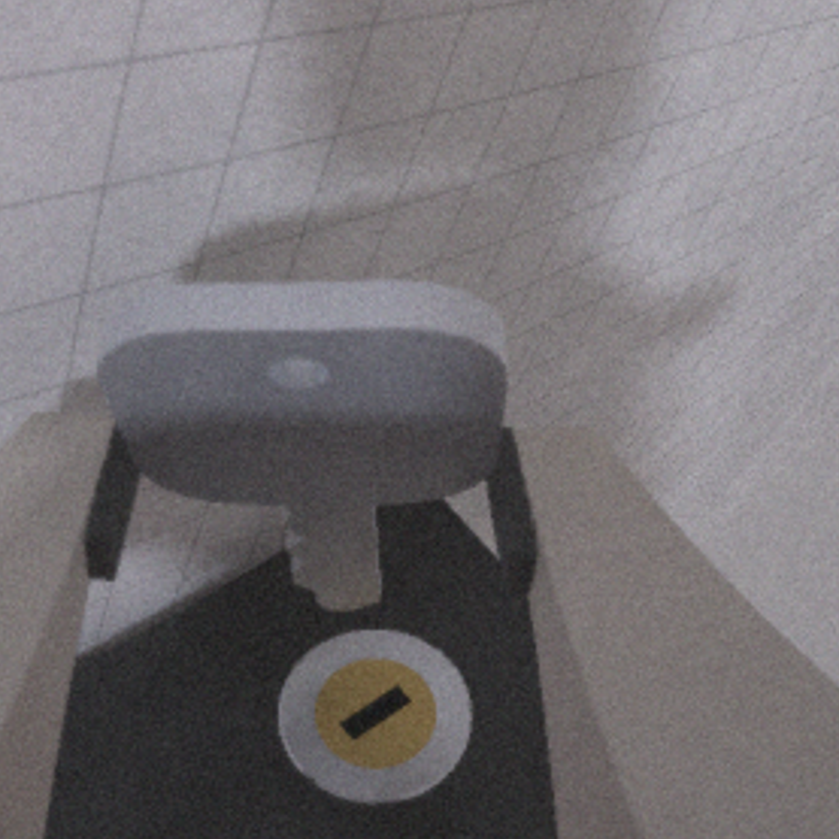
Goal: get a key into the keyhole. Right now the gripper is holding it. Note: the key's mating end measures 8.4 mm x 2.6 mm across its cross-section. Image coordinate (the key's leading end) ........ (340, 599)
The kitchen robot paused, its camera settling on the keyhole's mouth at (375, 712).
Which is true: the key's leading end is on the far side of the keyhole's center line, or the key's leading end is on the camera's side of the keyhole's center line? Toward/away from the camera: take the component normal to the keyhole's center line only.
far side
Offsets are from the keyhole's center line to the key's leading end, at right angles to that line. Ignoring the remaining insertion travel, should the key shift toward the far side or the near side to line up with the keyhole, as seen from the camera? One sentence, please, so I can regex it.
It should shift toward the near side.
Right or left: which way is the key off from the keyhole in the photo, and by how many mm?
Left, 5.8 mm
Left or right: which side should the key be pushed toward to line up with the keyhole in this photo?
right
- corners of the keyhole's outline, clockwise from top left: (338, 723), (397, 684), (412, 701), (353, 741)
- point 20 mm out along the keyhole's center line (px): (387, 662)
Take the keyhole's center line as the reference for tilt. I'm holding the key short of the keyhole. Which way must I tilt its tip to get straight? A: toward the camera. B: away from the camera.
A
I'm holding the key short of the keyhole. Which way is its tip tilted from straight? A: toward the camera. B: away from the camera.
B
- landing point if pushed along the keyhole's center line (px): (335, 656)
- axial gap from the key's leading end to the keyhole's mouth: 19.9 mm
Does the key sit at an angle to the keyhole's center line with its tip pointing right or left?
right
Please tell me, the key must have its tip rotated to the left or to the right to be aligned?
To the left.
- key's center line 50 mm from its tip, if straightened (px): (364, 337)
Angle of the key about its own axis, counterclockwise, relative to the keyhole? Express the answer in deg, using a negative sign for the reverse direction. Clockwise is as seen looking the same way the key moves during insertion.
-37
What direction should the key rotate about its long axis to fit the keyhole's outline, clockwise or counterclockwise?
counterclockwise
